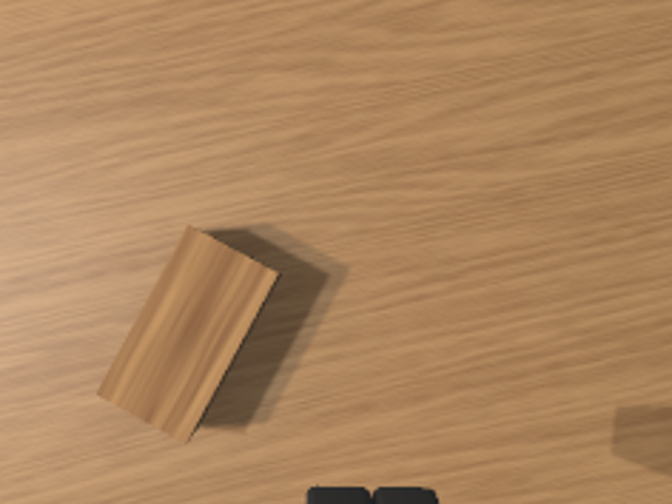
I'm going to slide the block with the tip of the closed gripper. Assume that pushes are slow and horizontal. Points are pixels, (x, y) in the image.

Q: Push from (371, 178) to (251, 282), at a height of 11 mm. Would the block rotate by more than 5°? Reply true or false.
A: false
